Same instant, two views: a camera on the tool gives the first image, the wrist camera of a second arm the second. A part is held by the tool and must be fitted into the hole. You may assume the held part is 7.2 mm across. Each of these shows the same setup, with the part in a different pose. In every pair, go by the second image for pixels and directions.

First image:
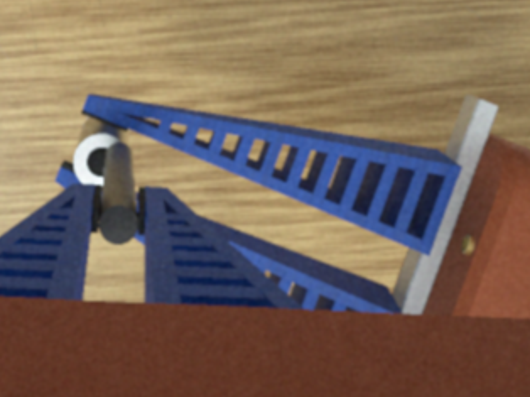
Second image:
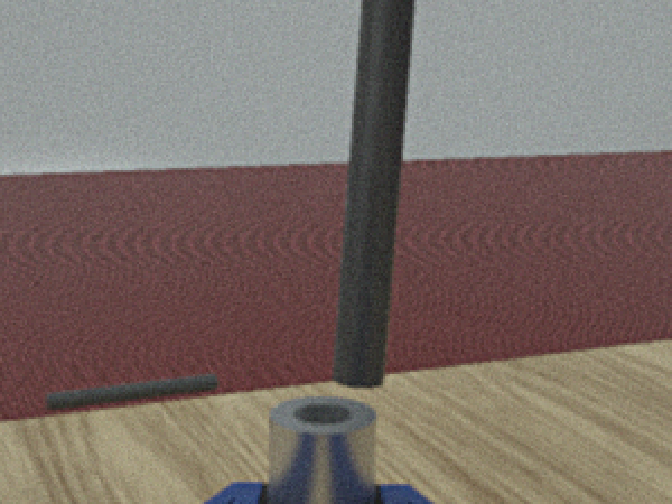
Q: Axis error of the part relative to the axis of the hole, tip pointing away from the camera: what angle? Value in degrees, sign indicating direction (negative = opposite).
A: -1
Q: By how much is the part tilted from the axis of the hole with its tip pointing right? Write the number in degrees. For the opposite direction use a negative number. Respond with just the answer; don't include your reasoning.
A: -3
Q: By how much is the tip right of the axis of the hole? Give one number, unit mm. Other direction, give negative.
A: 4.7
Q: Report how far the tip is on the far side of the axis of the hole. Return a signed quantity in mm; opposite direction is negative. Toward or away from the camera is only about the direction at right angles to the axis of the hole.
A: -3.3

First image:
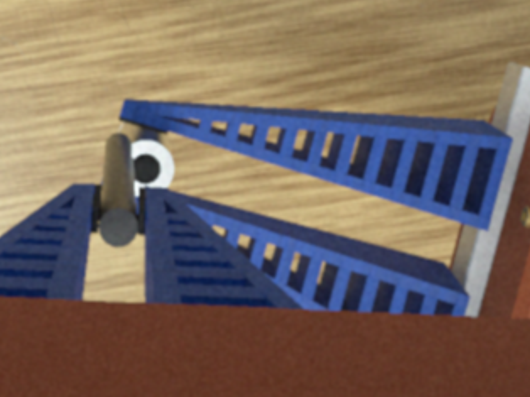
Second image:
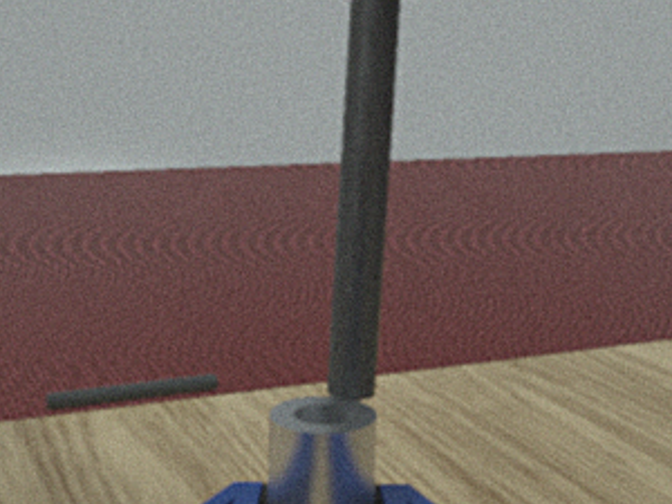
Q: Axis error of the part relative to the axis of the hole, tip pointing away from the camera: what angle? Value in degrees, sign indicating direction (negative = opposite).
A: 0
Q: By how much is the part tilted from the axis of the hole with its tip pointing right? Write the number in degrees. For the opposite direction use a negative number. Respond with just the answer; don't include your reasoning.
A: -2
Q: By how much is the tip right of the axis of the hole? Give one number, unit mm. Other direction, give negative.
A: 3.9
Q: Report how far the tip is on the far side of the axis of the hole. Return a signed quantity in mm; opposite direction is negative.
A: 8.6

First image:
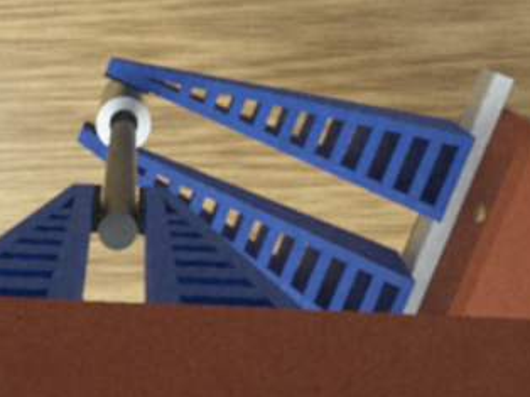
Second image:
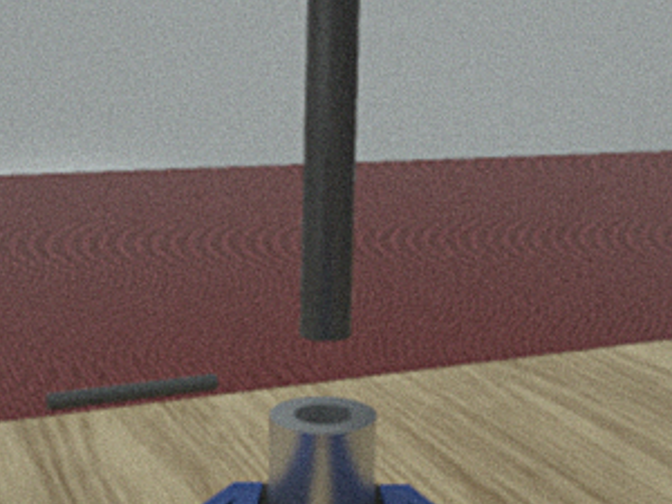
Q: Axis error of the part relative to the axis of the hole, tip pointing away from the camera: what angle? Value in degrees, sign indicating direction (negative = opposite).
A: 0
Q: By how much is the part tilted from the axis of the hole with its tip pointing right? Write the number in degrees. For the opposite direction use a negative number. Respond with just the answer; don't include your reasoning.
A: 0
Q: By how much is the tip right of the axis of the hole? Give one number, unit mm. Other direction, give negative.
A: 0.0
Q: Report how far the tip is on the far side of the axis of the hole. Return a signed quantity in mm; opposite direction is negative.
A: 0.0

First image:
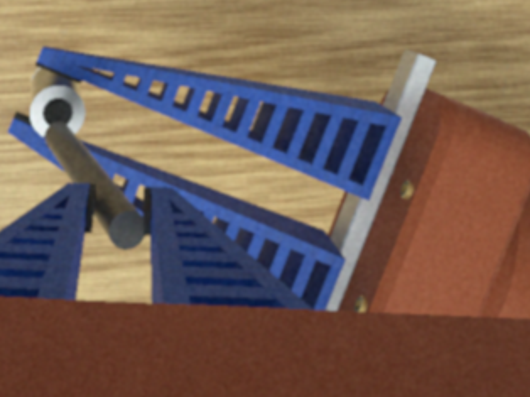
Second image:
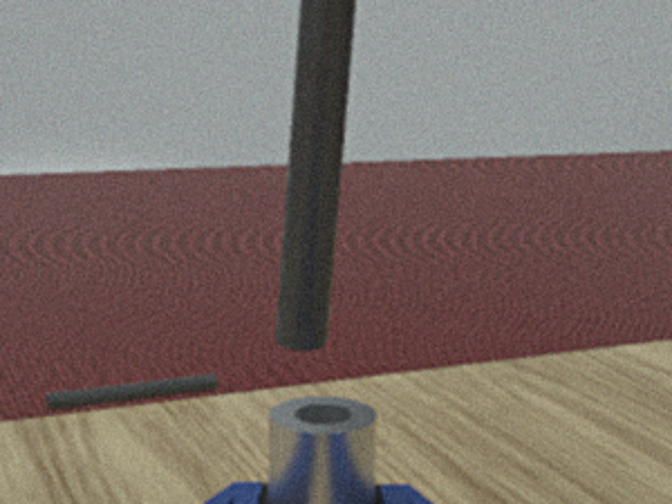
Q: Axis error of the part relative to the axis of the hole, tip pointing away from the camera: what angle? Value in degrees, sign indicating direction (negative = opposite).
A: 8
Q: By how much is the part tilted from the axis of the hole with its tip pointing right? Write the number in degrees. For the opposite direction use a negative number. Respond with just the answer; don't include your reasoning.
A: -3
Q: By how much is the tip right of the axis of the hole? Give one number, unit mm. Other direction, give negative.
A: -3.3
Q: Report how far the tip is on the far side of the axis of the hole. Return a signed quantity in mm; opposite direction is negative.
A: -1.0

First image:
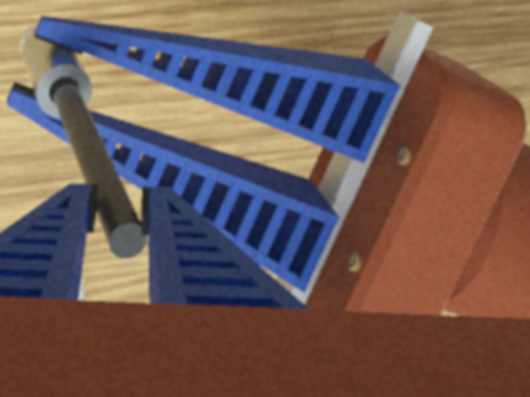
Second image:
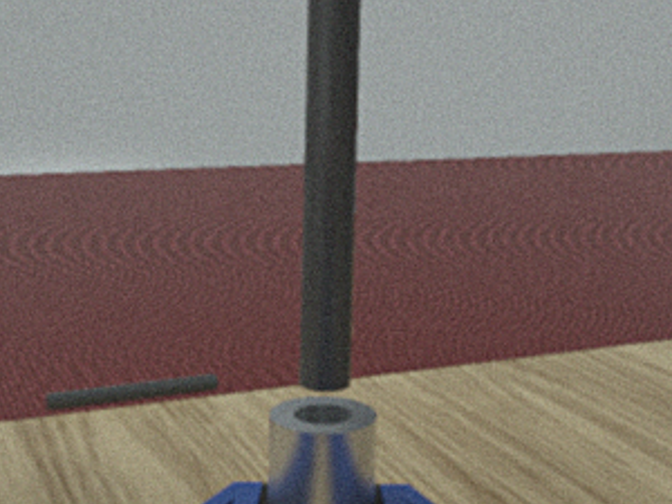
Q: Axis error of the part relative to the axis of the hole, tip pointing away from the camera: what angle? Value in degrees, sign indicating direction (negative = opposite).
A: 0
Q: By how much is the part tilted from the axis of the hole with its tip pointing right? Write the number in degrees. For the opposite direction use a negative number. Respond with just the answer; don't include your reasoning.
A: 0
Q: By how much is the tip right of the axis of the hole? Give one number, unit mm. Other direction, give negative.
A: 0.1
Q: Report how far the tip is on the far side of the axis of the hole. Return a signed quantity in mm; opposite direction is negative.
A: -0.1

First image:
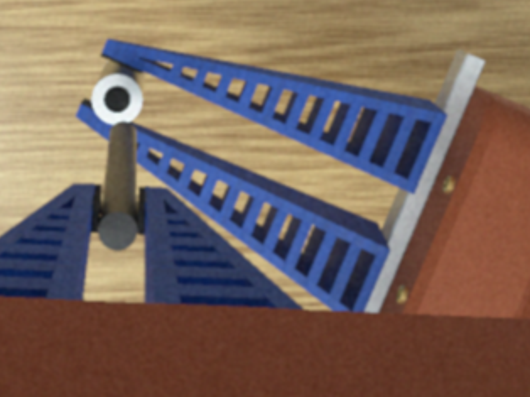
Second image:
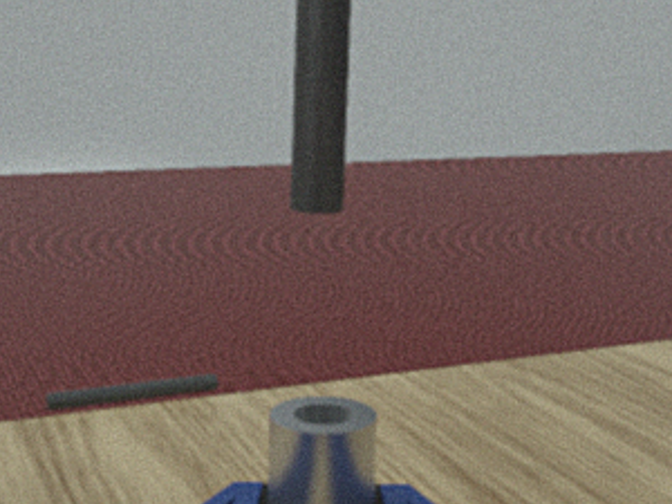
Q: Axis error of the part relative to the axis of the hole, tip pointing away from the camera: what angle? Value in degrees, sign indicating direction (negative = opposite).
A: 2
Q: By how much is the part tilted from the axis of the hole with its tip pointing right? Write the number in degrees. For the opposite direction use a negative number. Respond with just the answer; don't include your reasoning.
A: -1
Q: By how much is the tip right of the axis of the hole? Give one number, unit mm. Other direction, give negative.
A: -1.6
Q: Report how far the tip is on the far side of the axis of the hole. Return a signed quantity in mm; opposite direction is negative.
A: -4.1
